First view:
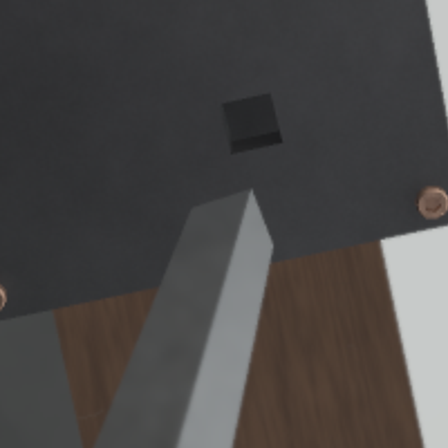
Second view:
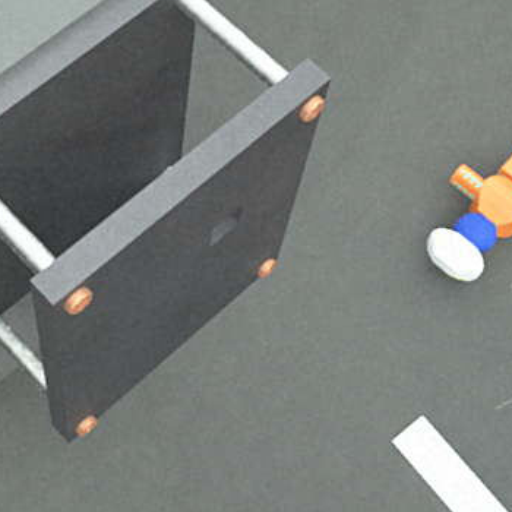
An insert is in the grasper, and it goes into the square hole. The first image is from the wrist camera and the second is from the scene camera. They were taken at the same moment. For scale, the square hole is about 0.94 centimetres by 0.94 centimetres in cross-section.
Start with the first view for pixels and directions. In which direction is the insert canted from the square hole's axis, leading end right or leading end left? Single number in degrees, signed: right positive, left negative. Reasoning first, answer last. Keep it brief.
Leading end at [232, 226]
50 mm back along its center line: [178, 407]
If it were straight, that would be at [215, 437]
The difference has a component of 39.3 px left
At about 10.73 px/mm, that's 39.3 / 10.73 = 3.7 mm
Its back end leans asin(3.7 / 50) = 4° that way, so its leading end points right
Answer: 4
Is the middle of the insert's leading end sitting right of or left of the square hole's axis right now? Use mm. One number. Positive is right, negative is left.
-1.6
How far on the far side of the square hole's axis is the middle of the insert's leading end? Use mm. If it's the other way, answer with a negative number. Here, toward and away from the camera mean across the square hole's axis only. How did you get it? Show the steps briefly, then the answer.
The first view: leading end at [232, 226], square hole at [250, 123]
The second view: leading end at [404, 432], square hole at [226, 225]
Let g be the gap along the axis, d the offset away from the first view's camera, and s the offset to the right in the first view
s ≈ -1.6 mm
In the first view it looks 13.4 mm out along the axis: 0.32 g + 0.95 d + 0.01 s = 13.4
In the second view it looks 56.0 mm out along the axis: 0.97 g + 0.17 d - 0.2 s = 56.0
Solving: g = 58.4 mm, d = -5.5 mm
Answer: -5.5
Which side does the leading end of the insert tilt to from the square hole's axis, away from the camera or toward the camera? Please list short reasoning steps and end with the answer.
Leading end at [232, 226]
50 mm back along its center line: [178, 407]
If it were straight, that would be at [215, 437]
The difference has a component of 26.7 px toward the camera
At about 9.06 px/mm, that's 26.7 / 9.06 = 2.9 mm
Its back end leans asin(2.9 / 50) = 3° that way, so its leading end points away from the camera
Answer: away
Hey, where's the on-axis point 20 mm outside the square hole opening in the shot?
[248, 164]
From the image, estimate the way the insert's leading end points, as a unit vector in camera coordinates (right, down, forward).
[0.02, -0.39, 0.92]
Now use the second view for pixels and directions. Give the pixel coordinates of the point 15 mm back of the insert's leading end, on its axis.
[455, 490]
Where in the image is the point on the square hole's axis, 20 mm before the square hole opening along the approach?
[289, 286]
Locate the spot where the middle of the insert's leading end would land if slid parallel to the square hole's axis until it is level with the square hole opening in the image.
[207, 241]
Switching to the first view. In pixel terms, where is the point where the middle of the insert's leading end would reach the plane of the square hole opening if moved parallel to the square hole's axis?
[243, 91]
